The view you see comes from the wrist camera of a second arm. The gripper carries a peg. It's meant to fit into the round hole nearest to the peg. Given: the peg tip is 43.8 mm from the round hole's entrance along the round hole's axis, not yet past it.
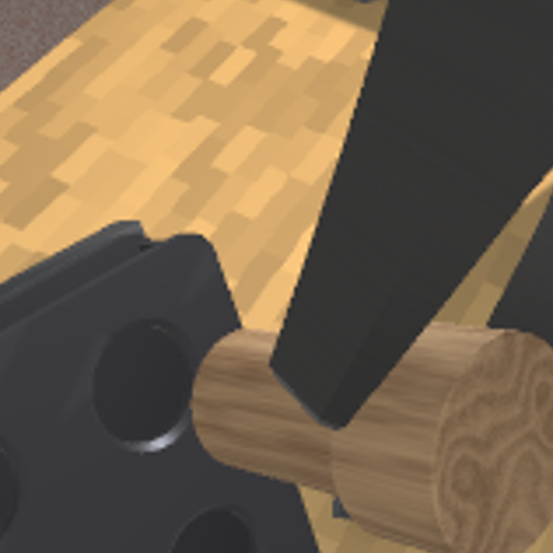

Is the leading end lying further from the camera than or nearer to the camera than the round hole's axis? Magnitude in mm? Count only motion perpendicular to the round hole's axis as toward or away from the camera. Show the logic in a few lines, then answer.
Leading end at (247, 398), round hole at (147, 385)
Gap along the axis ≈ 43.8 mm
Pushed straight in, it lands at (129, 375)
Its miss has a component of 19.6 px nearer to the camera
Scale that way ≈ 3.58 px/mm
Offset = 19.6 / 3.58 = 5.5 mm
Answer: 5.5 mm nearer
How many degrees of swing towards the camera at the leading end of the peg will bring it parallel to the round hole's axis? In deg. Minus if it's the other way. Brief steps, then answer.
Leading end at (247, 398)
50 mm back along its center line: (435, 436)
If it were straight, that would be at (433, 434)
The difference has a component of 2.4 px further from the camera
At about 3.92 px/mm, that's 2.4 / 3.92 = 0.6 mm
Its rear end leans asin(0.6 / 50) = 1° that way, so its leading end points nearer to the camera
Answer: -1
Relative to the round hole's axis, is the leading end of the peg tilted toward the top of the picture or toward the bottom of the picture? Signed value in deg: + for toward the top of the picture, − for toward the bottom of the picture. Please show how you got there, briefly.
Leading end at (247, 398)
50 mm back along its center line: (435, 436)
If it were straight, that would be at (433, 434)
The difference has a component of 1.0 px toward the bottom of the picture
At about 6.08 px/mm, that's 1.0 / 6.08 = 0.2 mm
Its rear end leans asin(0.2 / 50) = 0° that way
Answer: 0
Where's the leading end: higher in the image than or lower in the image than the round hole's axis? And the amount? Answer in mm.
1.5 mm higher
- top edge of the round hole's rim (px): (159, 326)
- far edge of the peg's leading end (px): (297, 408)
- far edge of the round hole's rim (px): (195, 394)
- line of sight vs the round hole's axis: 34°
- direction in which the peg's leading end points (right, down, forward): [-0.49, -0.12, 0.86]
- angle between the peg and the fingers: 65°
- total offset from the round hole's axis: 5.7 mm
